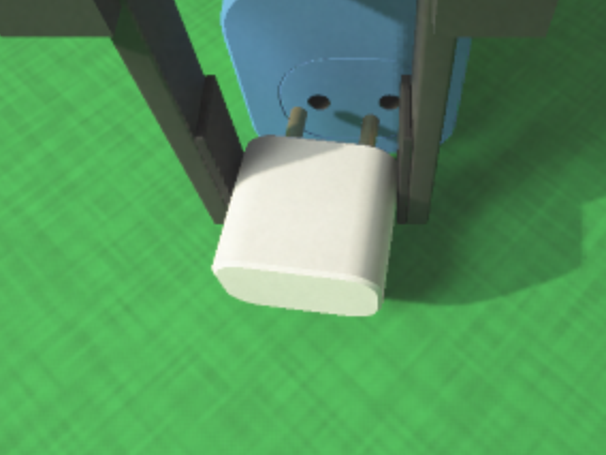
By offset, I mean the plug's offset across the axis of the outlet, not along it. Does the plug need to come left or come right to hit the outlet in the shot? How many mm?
Right, 4.9 mm
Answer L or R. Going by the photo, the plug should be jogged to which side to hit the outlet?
R
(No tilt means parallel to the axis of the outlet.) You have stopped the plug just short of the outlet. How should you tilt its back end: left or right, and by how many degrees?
Right, 7°
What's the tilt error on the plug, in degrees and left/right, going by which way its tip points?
7° right
